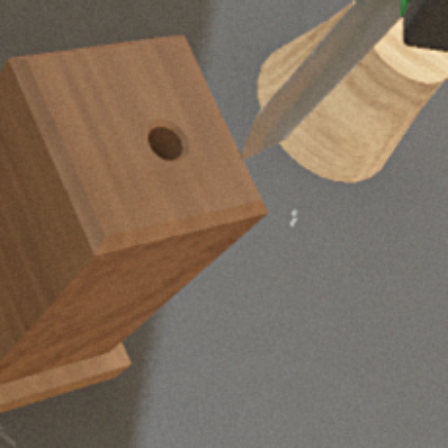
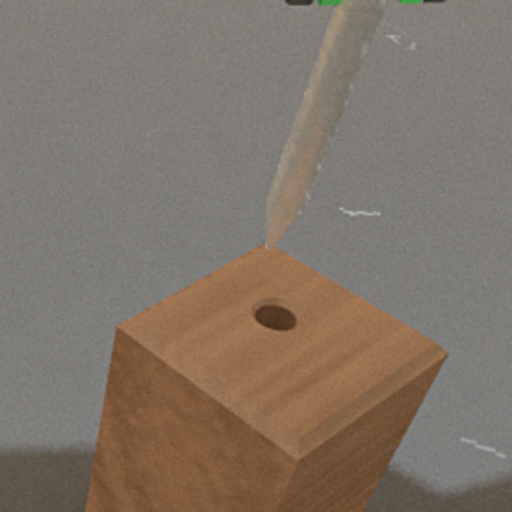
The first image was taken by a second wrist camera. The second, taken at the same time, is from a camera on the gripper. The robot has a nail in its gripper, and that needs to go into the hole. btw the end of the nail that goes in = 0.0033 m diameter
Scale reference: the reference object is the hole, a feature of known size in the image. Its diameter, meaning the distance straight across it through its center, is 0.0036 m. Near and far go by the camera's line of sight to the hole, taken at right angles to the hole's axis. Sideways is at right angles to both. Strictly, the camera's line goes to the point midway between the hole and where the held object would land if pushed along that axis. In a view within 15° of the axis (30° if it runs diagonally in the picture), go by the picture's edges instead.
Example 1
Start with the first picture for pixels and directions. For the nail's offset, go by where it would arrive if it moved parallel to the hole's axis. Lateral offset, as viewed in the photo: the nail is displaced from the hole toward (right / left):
Right

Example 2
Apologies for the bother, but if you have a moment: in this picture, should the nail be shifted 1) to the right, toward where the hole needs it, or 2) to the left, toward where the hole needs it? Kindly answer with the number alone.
2

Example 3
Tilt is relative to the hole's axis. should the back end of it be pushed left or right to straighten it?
right

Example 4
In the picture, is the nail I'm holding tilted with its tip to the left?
No

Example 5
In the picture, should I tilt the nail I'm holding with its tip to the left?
Yes

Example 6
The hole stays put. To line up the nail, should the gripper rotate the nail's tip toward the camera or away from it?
Rotate the tip 3° toward the camera.

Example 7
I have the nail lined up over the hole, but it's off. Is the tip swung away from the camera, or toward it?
Away from the camera.

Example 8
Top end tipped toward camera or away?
toward
